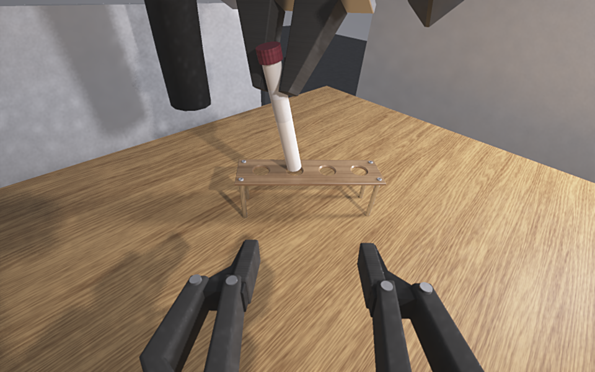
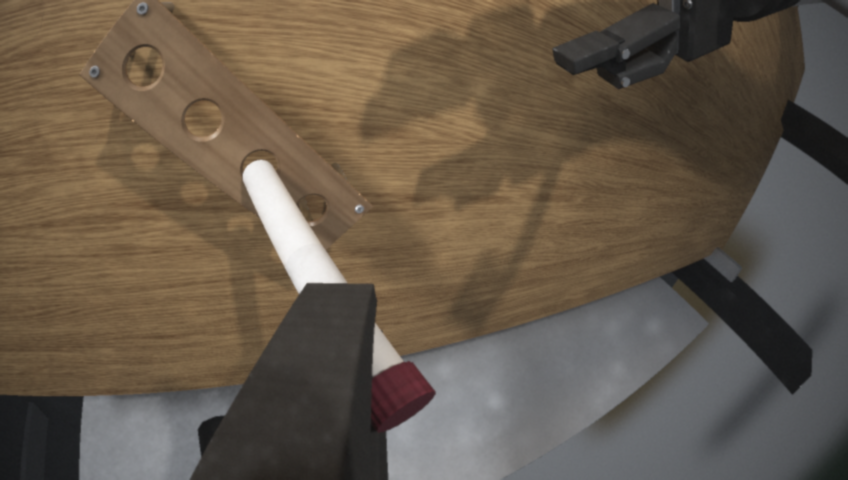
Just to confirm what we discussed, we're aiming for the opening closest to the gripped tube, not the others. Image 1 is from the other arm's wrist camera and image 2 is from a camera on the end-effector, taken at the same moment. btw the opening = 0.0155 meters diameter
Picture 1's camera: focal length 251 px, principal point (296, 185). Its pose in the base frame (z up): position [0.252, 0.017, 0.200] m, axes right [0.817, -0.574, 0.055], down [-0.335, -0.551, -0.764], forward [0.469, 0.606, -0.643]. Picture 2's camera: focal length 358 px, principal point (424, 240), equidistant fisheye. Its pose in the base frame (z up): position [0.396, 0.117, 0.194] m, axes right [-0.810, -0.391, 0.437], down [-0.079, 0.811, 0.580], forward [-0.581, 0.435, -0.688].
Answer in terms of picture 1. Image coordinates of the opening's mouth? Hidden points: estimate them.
(294, 170)

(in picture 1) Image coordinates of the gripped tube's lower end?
(294, 167)

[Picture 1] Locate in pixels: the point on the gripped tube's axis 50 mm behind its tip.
(284, 124)

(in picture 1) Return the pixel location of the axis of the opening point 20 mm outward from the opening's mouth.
(295, 153)

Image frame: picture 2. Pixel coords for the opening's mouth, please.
(260, 168)

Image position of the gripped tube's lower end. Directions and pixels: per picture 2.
(258, 173)

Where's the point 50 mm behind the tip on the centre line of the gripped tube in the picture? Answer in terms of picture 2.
(299, 249)

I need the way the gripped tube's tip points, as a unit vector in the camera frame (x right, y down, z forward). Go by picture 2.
[-0.59, -0.62, 0.52]

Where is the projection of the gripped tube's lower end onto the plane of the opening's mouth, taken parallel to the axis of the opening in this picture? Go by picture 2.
(257, 172)

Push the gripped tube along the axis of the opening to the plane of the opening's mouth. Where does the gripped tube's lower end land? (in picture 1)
(294, 168)

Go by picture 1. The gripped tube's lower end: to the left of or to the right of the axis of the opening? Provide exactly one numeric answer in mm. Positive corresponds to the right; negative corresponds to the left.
-0.4

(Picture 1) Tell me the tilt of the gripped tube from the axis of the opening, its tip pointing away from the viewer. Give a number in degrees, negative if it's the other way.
6

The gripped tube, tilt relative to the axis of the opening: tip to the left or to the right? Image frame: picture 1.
Right

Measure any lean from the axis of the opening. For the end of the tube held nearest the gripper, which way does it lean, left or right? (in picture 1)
left

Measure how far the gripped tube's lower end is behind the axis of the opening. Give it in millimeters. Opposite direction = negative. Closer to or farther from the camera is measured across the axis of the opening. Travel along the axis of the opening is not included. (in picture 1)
1.9

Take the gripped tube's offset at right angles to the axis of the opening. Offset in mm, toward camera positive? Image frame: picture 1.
-1.9 mm

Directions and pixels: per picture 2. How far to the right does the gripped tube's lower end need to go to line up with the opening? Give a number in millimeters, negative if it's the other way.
1.4

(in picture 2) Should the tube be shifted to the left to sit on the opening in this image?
No
